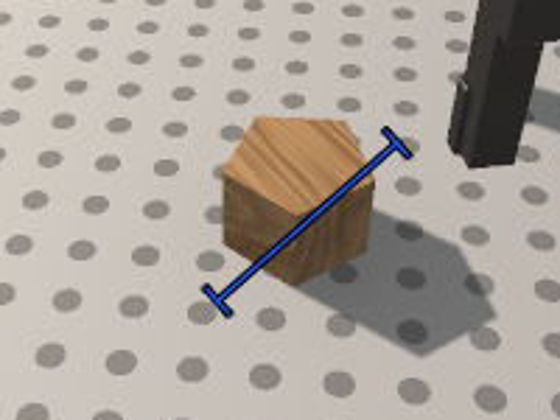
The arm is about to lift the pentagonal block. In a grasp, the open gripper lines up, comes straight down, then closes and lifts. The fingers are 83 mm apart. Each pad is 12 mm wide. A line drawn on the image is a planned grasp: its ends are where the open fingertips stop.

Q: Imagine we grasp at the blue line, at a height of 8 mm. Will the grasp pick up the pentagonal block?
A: Yes.
